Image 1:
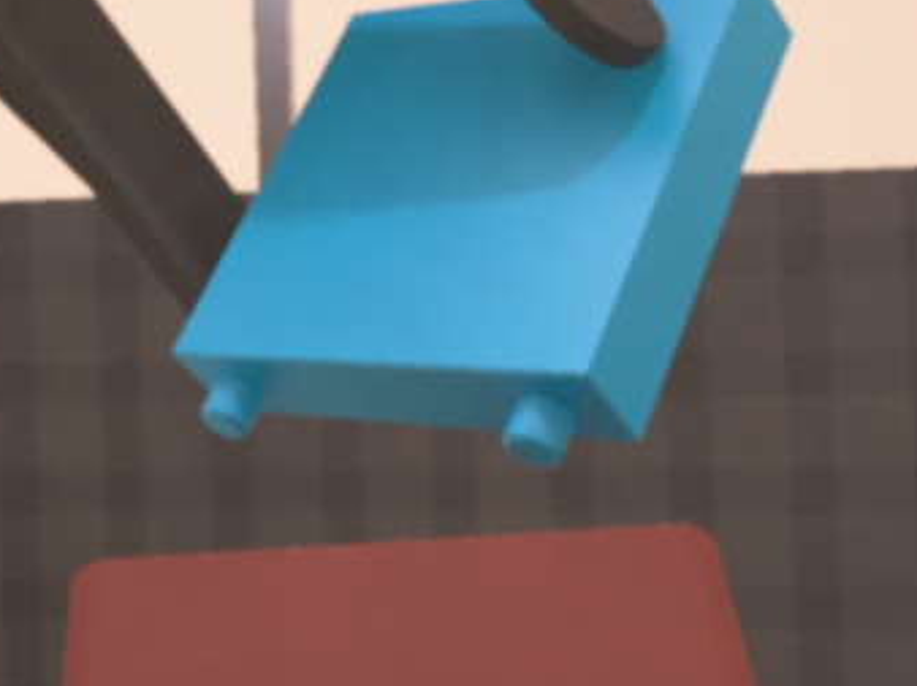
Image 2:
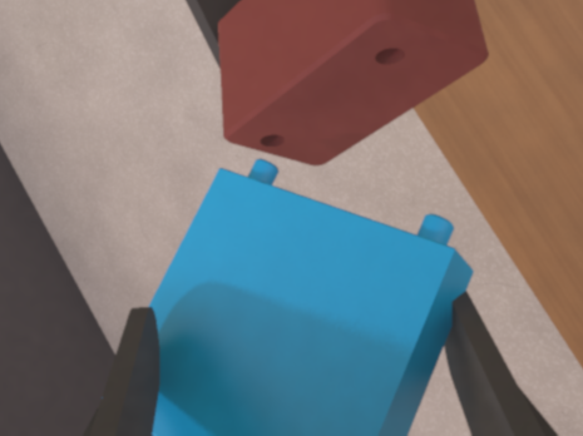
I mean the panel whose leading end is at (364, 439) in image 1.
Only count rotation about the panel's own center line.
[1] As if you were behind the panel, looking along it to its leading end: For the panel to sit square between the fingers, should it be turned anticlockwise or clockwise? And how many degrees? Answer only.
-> clockwise, 28 degrees
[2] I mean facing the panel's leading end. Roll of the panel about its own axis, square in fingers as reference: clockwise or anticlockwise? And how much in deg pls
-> clockwise, 28 degrees
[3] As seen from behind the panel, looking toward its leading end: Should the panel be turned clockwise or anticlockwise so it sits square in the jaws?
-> clockwise
